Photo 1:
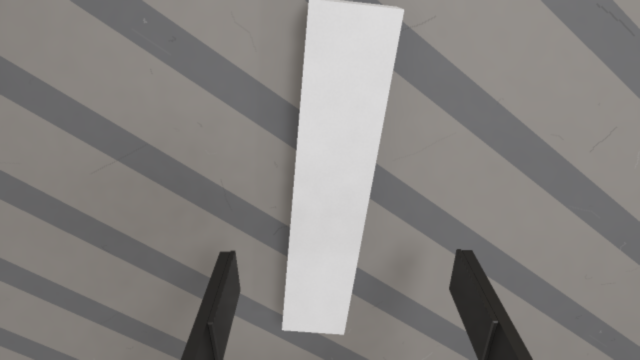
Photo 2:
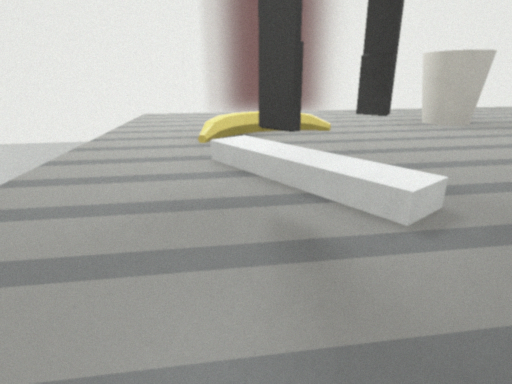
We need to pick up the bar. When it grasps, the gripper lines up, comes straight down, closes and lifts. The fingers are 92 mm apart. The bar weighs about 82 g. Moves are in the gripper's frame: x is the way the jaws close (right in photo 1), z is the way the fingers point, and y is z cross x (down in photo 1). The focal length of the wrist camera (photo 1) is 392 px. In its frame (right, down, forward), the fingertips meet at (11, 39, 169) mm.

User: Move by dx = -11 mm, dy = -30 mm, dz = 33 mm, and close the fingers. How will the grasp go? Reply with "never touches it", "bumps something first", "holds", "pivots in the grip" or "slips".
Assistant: holds

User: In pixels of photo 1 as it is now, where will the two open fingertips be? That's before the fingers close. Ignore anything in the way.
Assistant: (222, 174) and (417, 173)

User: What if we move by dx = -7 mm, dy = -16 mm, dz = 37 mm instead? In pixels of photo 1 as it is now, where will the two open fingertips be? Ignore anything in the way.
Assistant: (234, 195) and (419, 194)

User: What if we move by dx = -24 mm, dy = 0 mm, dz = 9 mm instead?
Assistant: (188, 257) and (392, 256)

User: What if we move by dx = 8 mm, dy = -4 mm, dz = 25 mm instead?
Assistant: (263, 228) and (453, 227)

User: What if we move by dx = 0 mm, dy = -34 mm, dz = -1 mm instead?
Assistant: (228, 202) and (466, 201)

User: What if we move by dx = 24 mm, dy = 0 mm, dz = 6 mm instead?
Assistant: (293, 261) and (501, 259)
